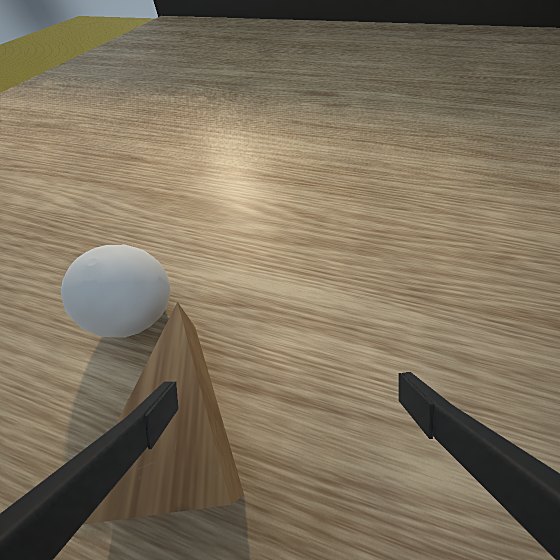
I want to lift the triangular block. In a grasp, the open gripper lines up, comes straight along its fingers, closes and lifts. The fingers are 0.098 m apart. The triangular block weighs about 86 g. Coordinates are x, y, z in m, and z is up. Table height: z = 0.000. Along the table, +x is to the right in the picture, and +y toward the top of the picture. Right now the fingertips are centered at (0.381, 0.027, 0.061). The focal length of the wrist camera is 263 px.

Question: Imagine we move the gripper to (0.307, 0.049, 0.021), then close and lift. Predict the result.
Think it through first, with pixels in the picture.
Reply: Open fingertips: (91, 372) and (247, 366)
Their height above the table: 0.021 m
Way in: clear.
The fingers overlap it by 0.029 m from their tips.
Width at the pads: 0.038 m
Once gripped, the pads press on it about 20° from head-on.
Weight: about 86 g
Center of mass: (175, 427)
The pads can hold that.
Answer: It's held firmly, and lifts cleanly.
